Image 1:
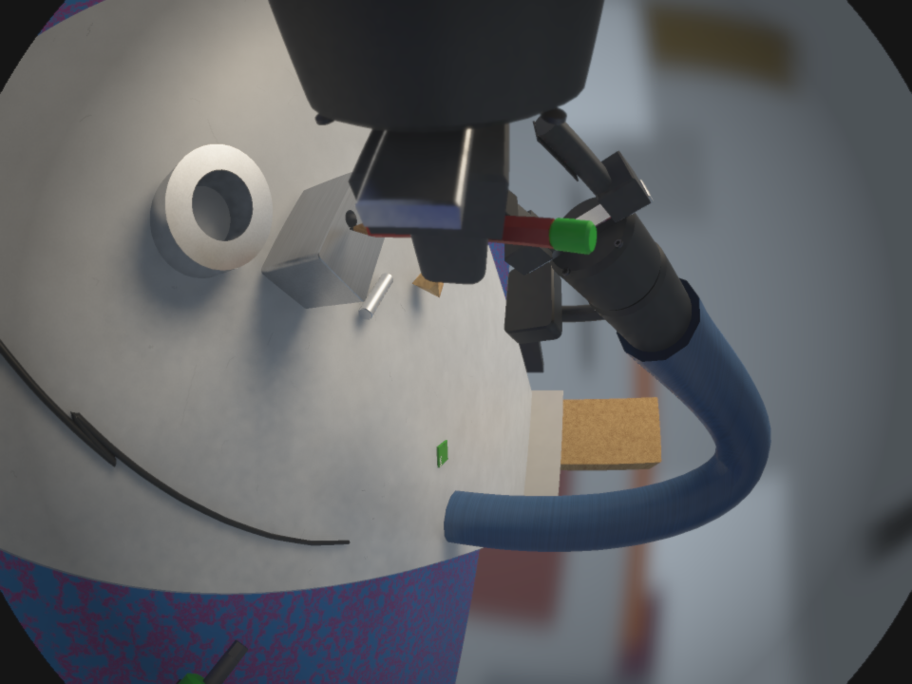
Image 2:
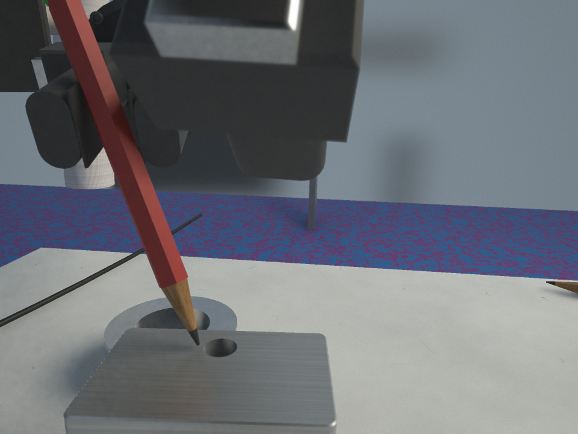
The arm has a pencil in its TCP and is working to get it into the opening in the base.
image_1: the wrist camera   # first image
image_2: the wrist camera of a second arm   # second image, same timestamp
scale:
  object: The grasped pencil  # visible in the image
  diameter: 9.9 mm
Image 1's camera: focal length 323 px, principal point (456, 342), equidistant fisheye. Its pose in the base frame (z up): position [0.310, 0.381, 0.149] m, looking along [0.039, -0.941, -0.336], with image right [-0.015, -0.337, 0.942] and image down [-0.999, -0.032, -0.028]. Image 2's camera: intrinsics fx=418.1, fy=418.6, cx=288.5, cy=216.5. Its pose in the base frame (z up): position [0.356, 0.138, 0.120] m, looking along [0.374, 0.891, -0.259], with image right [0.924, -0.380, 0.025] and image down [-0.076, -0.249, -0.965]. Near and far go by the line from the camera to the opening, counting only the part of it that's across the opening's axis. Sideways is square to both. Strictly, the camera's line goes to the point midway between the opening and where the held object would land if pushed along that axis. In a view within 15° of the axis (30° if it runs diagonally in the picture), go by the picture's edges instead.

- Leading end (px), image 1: (350, 228)
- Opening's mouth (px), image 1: (351, 219)
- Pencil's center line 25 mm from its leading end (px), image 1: (378, 227)
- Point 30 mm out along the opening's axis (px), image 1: (399, 207)
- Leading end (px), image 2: (198, 344)
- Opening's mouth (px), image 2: (220, 347)
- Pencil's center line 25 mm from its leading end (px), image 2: (169, 271)
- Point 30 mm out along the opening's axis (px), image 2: (218, 258)
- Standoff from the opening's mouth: 1 mm
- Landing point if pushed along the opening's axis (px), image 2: (198, 348)
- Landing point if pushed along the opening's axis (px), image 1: (348, 229)

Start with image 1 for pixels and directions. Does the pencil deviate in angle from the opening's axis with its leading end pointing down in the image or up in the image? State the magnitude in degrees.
6 deg up

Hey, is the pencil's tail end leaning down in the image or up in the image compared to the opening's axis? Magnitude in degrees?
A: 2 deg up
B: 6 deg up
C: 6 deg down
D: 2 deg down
C

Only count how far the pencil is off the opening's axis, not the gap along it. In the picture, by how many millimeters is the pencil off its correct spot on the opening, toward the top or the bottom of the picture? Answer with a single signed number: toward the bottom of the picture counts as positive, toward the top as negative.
+5 mm

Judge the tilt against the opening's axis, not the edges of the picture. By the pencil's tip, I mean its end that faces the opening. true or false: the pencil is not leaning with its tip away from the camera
false

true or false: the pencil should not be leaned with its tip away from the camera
true

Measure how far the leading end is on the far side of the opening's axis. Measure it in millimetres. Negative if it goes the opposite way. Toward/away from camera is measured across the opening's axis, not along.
-5
